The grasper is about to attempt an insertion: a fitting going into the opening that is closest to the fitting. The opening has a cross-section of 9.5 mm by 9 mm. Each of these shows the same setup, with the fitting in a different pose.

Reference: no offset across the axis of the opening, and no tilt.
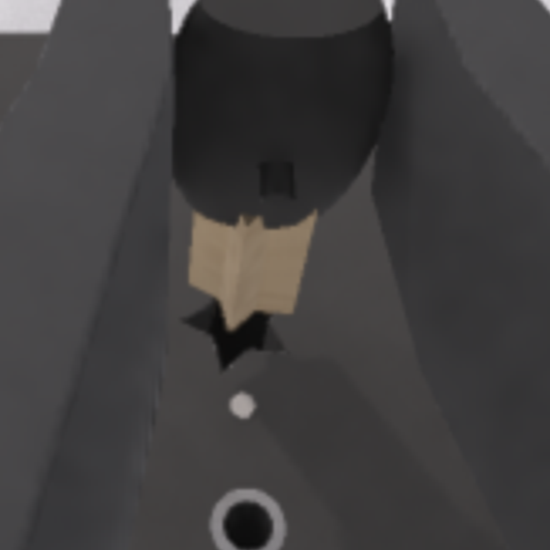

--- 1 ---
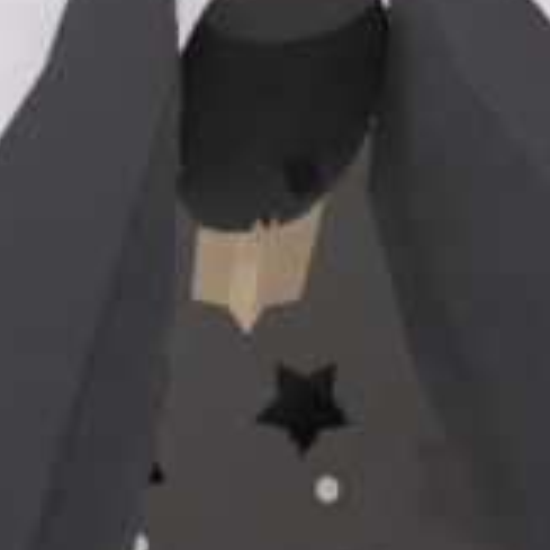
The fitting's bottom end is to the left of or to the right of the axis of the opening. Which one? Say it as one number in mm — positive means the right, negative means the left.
-1.4
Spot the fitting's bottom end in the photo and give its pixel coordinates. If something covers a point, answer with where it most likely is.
(244, 284)
